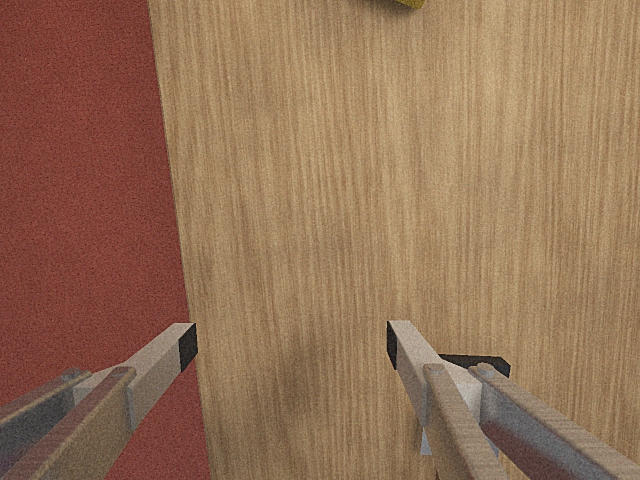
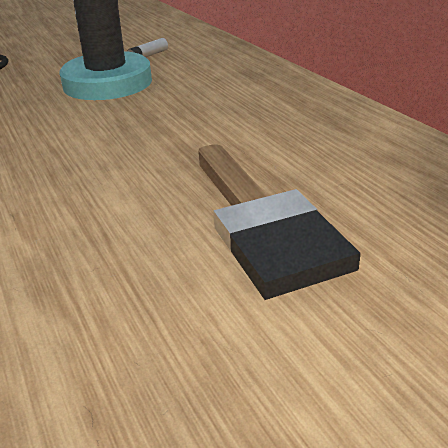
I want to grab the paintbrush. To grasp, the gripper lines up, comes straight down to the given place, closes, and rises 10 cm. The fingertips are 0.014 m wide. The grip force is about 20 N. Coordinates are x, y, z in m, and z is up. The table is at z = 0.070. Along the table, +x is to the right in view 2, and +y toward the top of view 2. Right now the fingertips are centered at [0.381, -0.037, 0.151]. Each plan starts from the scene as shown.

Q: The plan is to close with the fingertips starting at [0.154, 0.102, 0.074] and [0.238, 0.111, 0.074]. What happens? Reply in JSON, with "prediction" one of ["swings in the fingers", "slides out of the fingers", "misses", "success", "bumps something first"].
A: {"prediction": "success"}

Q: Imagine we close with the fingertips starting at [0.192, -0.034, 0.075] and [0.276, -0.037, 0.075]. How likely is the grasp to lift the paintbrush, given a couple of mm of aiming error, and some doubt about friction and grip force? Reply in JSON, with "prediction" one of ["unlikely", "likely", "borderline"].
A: {"prediction": "unlikely"}

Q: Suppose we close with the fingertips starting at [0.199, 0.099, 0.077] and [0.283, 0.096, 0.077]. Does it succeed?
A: No

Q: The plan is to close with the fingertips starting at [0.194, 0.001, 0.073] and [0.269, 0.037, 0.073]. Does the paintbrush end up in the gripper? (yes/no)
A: yes

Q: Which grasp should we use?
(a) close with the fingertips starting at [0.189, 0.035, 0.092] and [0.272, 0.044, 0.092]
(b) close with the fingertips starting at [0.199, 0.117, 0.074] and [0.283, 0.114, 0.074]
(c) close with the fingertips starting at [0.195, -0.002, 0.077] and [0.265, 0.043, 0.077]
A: (c)

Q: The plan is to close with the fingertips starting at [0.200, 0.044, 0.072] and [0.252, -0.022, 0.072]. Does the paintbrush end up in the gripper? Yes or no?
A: No

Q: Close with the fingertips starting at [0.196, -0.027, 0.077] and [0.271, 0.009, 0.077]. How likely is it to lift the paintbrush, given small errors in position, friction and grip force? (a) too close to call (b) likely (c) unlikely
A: b

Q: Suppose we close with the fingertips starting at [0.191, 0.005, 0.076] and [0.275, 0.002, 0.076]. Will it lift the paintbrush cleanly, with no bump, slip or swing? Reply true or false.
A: true

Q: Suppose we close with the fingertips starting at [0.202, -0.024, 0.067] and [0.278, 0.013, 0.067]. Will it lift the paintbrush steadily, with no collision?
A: No.
